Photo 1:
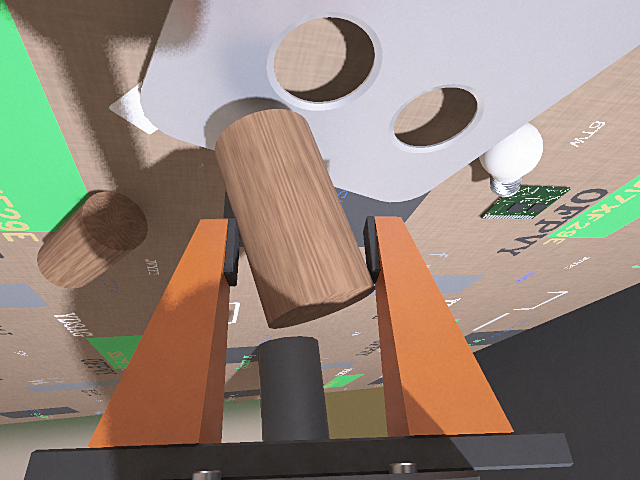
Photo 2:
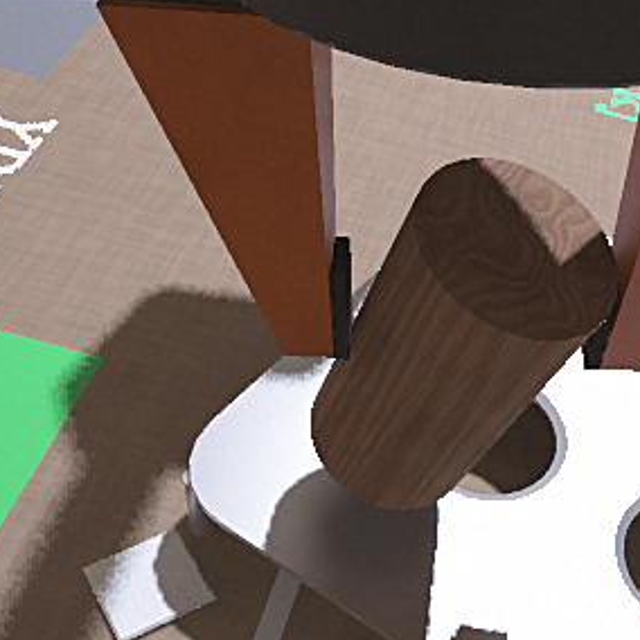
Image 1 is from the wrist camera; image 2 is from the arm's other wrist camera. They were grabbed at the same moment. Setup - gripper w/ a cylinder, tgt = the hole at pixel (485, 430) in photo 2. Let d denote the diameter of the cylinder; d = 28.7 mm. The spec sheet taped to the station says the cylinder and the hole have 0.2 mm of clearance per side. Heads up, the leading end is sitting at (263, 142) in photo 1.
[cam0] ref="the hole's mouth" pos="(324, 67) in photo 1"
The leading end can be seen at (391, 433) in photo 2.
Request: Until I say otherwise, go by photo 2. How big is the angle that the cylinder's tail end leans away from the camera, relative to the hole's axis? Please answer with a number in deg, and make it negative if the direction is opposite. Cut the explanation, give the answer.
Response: -5
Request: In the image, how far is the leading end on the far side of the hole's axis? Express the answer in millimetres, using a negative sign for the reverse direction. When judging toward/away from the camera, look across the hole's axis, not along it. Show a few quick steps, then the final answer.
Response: Photo 2: leading end at (391, 433), hole at (485, 430)
Photo 1: leading end at (263, 142), hole at (324, 67)
Let g be the gap along the axis, d the offset away from photo 2's camera, and s the offset to the right in photo 2
s ≈ -16.8 mm
In photo 2 it looks -5.2 mm out along the axis: 0.63 g + 0.78 d + 0.06 s = -5.2
In photo 1 it looks 16.5 mm out along the axis: 0.65 g - 0.71 d + 0.28 s = 16.5
Solving: g = 14.2 mm, d = -16.9 mm
Final answer: -16.9
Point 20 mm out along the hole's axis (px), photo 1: (334, 120)
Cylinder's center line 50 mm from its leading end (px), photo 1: (320, 301)
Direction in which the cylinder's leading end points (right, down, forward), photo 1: [-0.34, -0.89, 0.31]
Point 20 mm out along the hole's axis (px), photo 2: (506, 363)
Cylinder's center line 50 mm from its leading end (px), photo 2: (514, 254)
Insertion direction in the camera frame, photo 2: [-0.15, 0.59, 0.80]
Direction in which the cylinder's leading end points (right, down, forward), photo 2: [-0.37, 0.45, 0.81]
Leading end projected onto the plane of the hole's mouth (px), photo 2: (383, 479)
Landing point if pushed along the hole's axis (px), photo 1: (260, 107)
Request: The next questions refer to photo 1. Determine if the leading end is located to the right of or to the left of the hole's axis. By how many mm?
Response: Left, 20.4 mm
